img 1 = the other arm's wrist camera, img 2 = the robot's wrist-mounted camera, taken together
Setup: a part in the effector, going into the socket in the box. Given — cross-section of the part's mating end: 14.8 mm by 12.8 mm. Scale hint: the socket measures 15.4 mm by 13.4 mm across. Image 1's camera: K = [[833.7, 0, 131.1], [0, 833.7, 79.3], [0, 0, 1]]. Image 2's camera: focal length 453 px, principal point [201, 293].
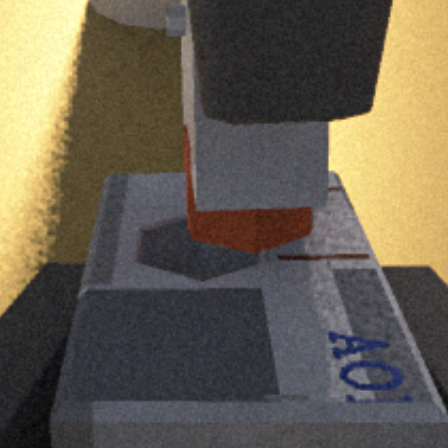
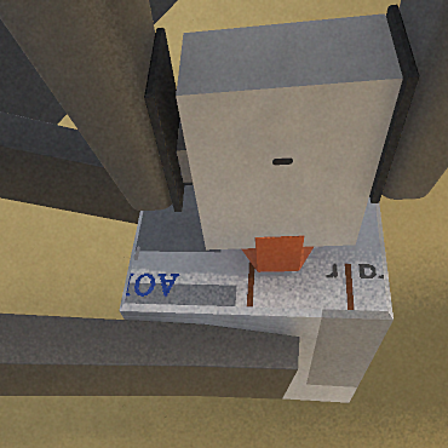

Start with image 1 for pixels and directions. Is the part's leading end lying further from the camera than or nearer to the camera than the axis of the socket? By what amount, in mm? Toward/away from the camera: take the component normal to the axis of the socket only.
1 mm further

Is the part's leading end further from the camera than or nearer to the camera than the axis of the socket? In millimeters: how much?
1 mm further

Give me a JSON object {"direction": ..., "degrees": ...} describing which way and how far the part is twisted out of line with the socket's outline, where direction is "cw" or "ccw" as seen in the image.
{"direction": "ccw", "degrees": 3}

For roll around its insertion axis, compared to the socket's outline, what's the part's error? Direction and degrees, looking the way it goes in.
Counterclockwise 3°
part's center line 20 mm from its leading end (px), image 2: [279, 163]
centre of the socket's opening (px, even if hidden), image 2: [271, 228]
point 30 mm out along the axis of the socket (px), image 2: [273, 93]
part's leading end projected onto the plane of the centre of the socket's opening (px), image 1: [246, 237]
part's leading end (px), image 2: [276, 244]

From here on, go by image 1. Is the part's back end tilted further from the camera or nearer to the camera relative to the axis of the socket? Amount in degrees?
0°
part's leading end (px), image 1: [246, 222]
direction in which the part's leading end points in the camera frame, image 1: [0.04, 0.96, 0.28]
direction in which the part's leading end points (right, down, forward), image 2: [0.12, 0.50, 0.86]
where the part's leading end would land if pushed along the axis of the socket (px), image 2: [276, 249]
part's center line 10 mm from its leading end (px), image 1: [246, 137]
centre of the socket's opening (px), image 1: [200, 243]

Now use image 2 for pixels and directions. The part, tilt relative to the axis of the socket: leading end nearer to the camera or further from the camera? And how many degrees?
0°
